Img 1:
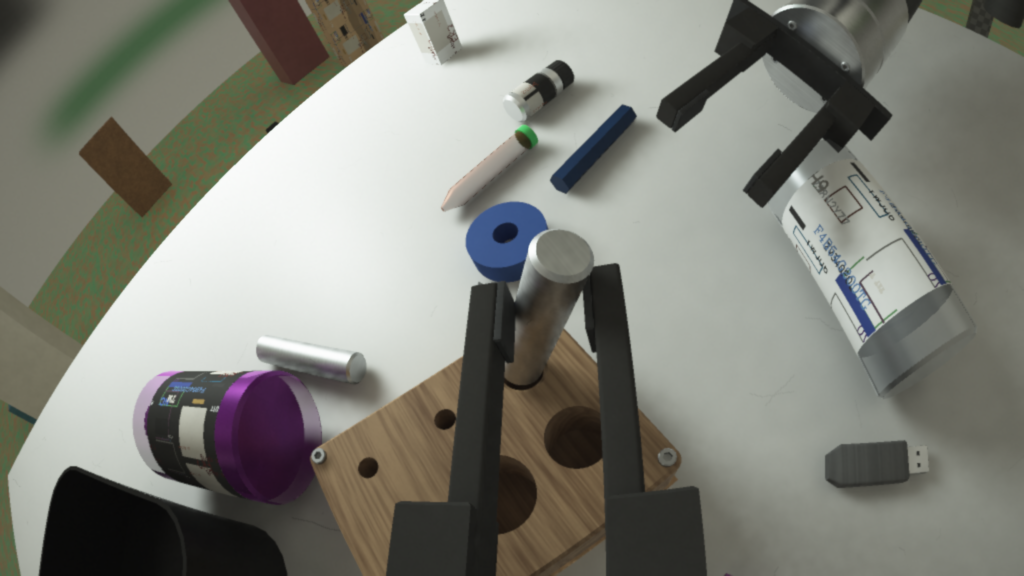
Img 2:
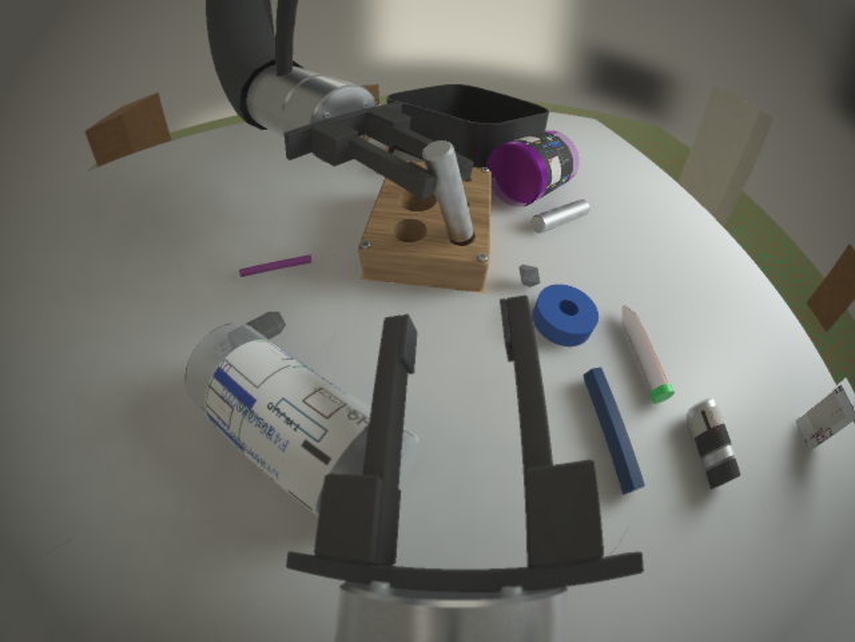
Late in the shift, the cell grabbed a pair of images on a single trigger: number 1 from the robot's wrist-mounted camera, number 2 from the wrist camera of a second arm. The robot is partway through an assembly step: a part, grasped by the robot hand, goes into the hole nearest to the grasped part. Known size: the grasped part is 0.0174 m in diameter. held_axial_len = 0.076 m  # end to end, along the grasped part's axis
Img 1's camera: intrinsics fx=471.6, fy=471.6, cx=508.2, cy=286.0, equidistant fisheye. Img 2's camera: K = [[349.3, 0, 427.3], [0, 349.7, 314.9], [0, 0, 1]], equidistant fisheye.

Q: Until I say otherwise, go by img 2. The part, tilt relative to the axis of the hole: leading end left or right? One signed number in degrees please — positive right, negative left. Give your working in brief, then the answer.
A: Leading end at [461, 233]
50 mm back along its center line: [447, 182]
If it were straight, that would be at [468, 173]
The difference has a component of 19.7 px left
At about 1.68 px/mm, that's 19.7 / 1.68 = 11.7 mm
Its rear end leans asin(11.7 / 50) = 14° that way, so its leading end points right
So: 14
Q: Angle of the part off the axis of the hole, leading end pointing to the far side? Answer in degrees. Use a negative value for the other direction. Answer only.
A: 11
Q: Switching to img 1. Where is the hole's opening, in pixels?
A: [521, 368]
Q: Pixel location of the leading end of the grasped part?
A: [520, 365]
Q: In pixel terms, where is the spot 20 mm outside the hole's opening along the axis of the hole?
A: [514, 343]
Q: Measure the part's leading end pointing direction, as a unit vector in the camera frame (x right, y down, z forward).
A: [-0.12, 0.53, 0.84]
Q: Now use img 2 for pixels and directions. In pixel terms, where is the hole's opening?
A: [460, 235]
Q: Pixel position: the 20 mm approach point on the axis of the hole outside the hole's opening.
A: [463, 214]
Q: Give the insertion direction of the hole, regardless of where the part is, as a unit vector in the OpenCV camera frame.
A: [-0.02, 0.55, 0.83]
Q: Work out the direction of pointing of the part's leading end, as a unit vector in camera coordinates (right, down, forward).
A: [0.24, 0.41, 0.88]
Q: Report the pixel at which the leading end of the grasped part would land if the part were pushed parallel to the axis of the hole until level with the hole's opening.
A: [460, 235]
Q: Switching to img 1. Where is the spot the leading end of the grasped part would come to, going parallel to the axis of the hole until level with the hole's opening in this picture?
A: [521, 368]
